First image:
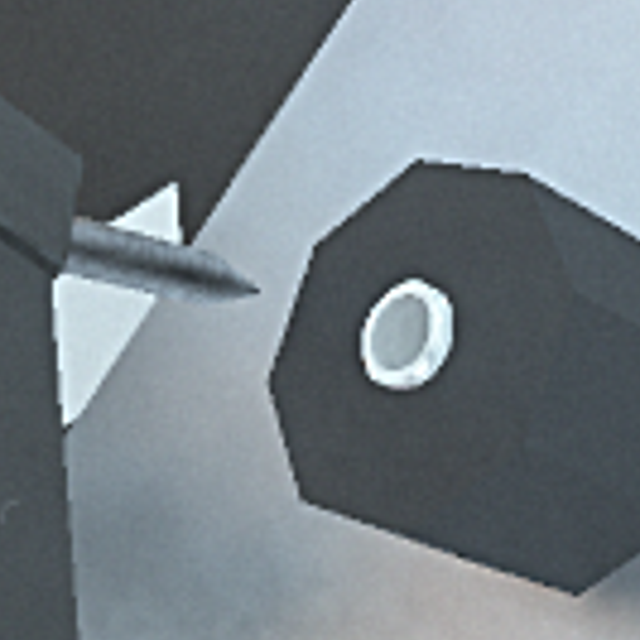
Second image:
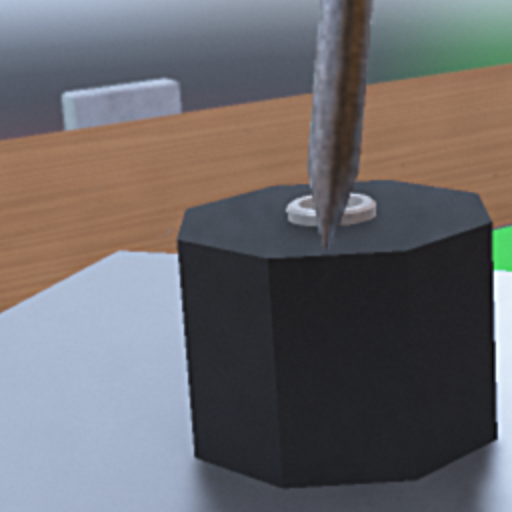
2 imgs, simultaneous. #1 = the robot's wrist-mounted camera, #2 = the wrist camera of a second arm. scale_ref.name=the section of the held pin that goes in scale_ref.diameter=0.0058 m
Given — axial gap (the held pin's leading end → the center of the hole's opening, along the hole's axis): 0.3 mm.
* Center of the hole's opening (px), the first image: (400, 332)
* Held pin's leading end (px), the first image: (256, 291)
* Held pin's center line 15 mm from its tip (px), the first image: (168, 269)
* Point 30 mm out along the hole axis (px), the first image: (185, 233)
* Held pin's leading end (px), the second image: (326, 248)
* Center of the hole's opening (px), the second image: (331, 202)
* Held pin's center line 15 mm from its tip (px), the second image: (337, 112)
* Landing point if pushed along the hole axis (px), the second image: (326, 250)
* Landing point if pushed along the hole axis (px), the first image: (258, 292)

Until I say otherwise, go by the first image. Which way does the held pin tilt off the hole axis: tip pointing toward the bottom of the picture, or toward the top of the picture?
Up

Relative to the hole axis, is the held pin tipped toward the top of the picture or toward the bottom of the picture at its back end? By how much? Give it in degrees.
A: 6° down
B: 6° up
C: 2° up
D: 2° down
A

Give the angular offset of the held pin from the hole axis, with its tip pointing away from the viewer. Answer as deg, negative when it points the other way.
12

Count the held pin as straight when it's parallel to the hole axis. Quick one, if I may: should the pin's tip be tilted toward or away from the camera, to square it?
Toward

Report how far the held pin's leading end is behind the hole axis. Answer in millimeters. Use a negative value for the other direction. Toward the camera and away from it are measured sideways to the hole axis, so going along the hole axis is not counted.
23.1

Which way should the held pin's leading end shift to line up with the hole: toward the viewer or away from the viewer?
Toward

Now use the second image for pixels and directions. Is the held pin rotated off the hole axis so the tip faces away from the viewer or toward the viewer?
Toward

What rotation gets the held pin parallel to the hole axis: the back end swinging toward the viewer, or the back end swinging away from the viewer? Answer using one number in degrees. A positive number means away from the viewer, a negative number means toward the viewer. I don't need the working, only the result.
-11

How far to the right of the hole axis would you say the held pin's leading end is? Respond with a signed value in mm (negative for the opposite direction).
-0.9

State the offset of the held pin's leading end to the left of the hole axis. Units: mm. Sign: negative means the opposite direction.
0.9
